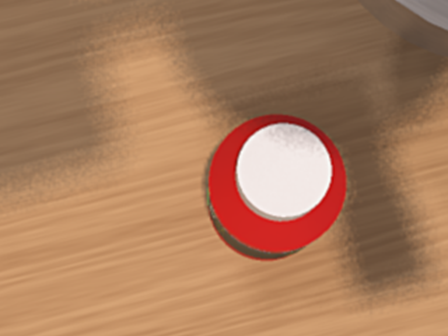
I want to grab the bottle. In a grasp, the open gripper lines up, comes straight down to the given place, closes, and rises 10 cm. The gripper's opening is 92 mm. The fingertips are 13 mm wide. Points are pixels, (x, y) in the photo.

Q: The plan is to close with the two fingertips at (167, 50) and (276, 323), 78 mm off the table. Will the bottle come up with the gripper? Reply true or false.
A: false
